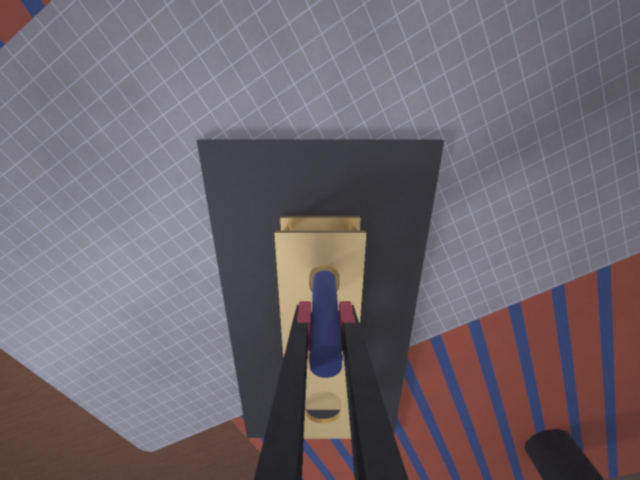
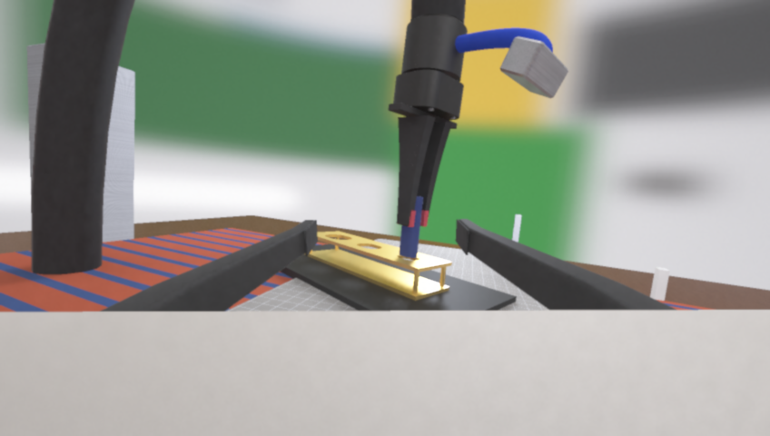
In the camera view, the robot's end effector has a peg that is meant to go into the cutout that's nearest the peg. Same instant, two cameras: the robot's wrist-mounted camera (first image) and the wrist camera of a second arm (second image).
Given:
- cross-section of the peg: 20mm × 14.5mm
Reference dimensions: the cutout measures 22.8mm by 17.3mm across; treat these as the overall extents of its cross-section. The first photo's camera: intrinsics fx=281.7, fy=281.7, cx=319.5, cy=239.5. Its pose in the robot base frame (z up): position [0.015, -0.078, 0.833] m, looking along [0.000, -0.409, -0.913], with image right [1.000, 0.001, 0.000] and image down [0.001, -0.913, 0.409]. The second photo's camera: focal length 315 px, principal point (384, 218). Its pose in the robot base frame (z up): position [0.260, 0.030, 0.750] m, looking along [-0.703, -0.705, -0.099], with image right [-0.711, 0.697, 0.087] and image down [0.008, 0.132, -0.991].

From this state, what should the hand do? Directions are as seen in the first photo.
It's lined up and straight, so guide it straight in.
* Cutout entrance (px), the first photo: (324, 281)
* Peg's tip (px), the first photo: (324, 284)
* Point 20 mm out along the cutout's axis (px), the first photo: (324, 300)
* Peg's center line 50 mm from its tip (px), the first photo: (325, 343)
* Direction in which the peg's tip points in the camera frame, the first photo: [0.00, -0.41, 0.91]
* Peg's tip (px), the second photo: (407, 255)
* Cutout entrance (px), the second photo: (408, 257)
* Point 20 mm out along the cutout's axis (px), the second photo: (410, 238)
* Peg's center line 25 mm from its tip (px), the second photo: (410, 231)
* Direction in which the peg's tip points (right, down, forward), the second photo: [-0.09, 0.99, 0.10]
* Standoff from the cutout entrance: 2 mm
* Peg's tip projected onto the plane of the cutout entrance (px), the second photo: (407, 257)
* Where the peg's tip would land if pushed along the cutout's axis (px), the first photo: (324, 282)
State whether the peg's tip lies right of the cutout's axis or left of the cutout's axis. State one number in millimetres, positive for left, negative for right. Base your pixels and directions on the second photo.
1
